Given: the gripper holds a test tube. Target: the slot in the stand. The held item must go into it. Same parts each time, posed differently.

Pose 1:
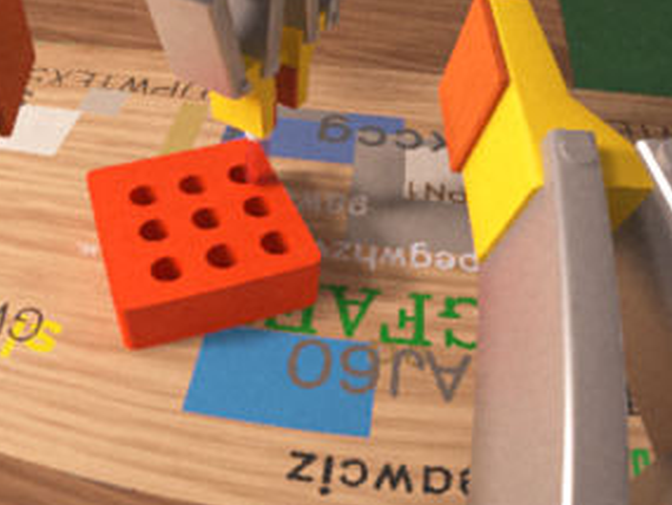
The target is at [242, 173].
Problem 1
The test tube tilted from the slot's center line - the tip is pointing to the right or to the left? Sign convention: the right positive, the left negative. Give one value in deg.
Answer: -0.4

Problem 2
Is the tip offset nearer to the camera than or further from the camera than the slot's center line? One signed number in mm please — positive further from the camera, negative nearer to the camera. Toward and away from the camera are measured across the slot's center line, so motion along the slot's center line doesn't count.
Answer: -5
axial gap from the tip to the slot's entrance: 1 mm

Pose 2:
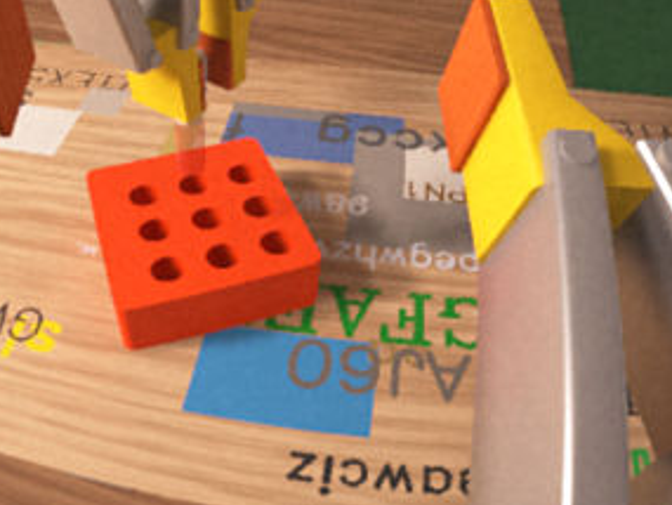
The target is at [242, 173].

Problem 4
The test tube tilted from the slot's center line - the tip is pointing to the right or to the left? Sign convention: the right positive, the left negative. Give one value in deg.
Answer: -1.8

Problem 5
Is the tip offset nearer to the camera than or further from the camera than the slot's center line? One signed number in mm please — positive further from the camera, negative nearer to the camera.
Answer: -29
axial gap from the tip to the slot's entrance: 29 mm

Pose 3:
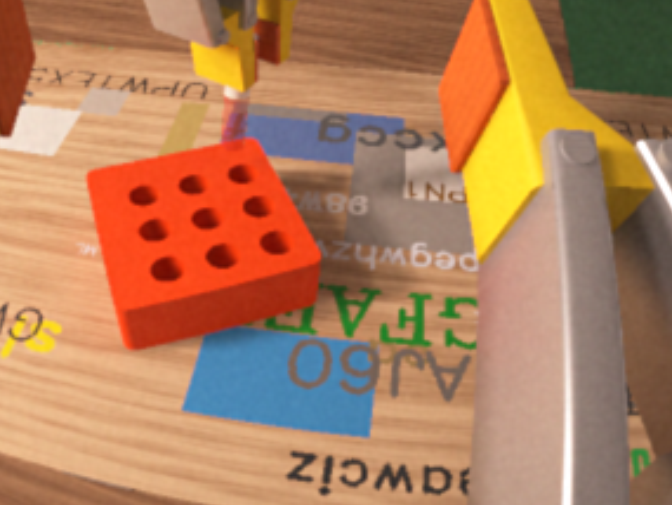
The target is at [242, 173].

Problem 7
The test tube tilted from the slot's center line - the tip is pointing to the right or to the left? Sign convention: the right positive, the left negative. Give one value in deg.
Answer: -6.0

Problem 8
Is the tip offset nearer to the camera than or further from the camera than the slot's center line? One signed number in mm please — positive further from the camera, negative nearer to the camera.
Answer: 2
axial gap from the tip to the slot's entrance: 13 mm

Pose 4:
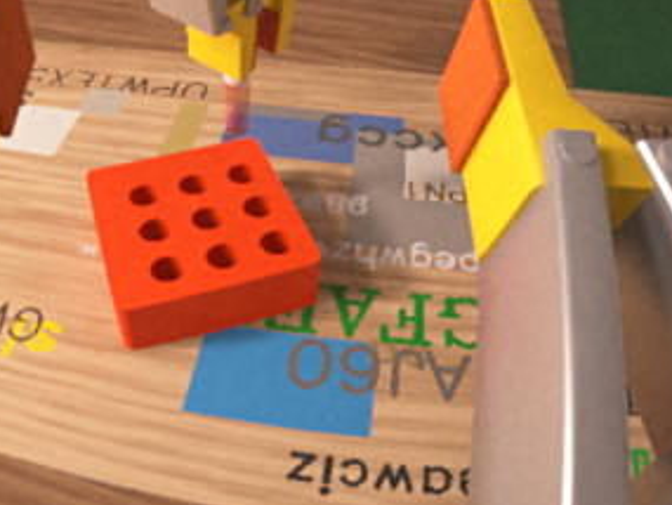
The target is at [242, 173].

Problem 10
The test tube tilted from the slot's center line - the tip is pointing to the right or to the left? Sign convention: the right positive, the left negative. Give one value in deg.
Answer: -0.2

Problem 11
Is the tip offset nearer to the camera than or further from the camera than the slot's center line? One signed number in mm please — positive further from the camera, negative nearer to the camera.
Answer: -1
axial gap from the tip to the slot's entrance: 23 mm
